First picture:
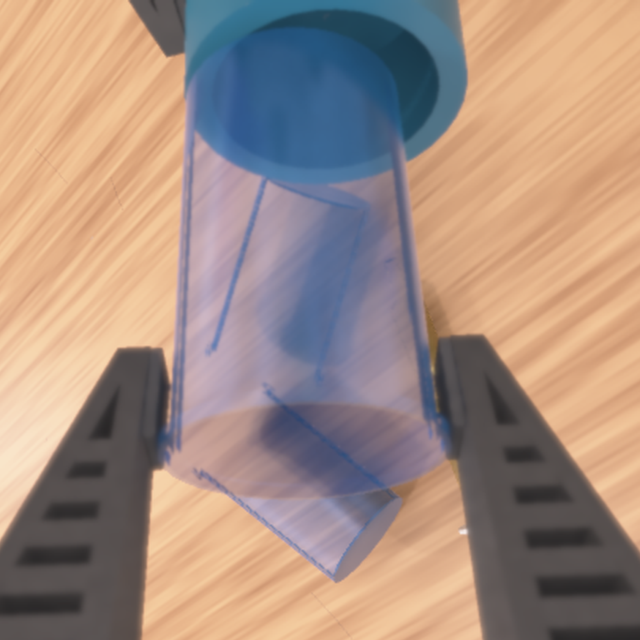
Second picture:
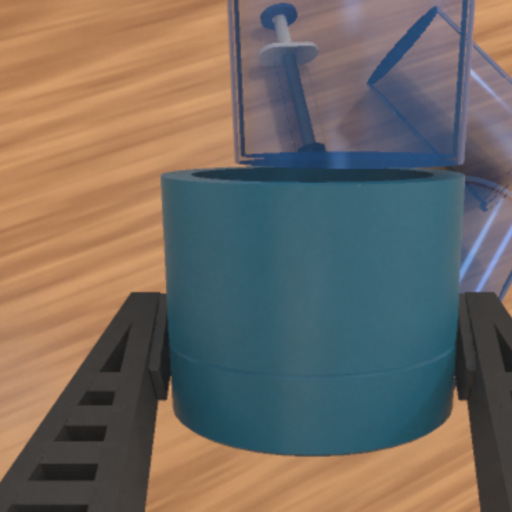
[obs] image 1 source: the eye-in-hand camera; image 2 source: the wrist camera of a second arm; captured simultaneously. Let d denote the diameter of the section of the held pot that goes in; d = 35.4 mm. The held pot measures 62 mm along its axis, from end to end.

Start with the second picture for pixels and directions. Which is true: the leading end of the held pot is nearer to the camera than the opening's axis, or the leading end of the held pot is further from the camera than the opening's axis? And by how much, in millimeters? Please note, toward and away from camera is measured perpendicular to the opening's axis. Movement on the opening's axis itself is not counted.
1.3 mm nearer
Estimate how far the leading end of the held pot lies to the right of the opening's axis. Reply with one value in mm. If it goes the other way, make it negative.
+5.6
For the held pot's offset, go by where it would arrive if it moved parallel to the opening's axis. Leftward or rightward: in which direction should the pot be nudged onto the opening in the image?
Leftward
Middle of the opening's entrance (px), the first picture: (325, 98)
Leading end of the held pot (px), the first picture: (291, 108)
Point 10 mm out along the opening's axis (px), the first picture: (328, 146)
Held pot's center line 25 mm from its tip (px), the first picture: (296, 234)
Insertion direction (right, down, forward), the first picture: [-0.03, -0.92, 0.39]
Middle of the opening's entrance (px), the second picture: (312, 173)
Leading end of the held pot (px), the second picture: (348, 162)
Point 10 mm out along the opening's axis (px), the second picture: (312, 107)
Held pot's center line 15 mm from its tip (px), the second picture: (349, 59)
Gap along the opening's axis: 1.8 mm
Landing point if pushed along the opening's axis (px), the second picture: (348, 174)
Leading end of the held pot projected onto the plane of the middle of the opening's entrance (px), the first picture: (291, 100)
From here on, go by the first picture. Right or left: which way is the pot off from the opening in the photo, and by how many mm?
Left, 5.7 mm
